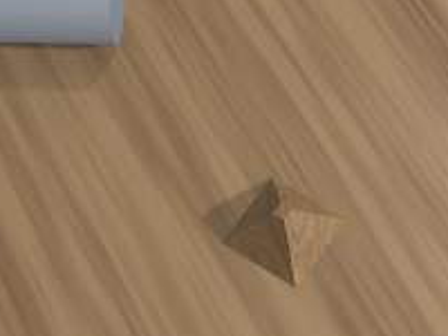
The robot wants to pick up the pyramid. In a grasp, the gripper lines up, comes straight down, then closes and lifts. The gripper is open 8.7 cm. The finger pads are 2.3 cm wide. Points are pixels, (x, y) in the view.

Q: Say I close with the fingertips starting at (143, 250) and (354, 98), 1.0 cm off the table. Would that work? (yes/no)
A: no
